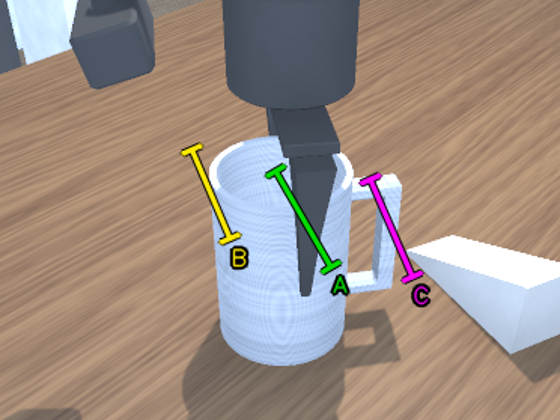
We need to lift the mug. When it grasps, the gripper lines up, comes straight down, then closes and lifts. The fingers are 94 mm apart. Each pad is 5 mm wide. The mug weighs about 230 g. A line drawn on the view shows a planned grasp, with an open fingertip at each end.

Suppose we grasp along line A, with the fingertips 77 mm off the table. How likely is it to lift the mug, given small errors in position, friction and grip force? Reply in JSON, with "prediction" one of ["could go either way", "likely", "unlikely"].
{"prediction": "likely"}
